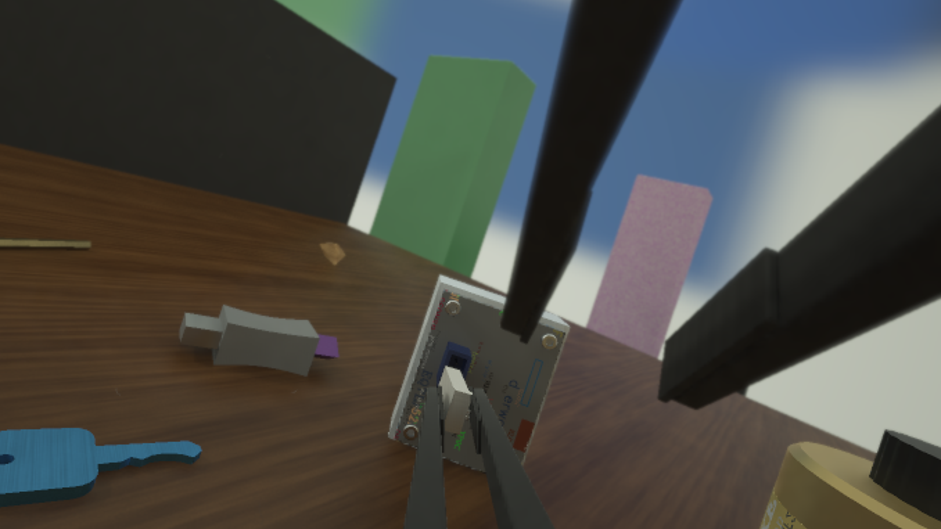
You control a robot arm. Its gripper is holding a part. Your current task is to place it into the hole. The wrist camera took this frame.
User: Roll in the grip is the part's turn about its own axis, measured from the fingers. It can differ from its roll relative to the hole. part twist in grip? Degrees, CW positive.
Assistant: +17.9°

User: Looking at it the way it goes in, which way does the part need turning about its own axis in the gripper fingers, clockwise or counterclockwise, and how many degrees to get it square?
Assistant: 17.9° counterclockwise

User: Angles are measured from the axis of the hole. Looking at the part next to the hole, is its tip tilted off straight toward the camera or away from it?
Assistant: Its tip is tilted off toward the camera.

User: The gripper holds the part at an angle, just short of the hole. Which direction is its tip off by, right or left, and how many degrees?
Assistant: Left, 6.8 degrees

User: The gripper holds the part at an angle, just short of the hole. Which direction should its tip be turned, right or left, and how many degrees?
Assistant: Right, 6.8 degrees

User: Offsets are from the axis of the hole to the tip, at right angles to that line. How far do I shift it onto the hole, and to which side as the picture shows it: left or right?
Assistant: 3 mm to the right

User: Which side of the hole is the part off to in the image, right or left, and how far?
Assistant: Left, 3 mm

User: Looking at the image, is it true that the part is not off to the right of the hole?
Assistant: Yes

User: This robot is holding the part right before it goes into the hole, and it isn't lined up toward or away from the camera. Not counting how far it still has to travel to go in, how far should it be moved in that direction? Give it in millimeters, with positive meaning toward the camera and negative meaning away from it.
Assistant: -1 mm

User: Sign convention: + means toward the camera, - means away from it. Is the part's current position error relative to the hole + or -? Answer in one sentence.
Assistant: The error is +.
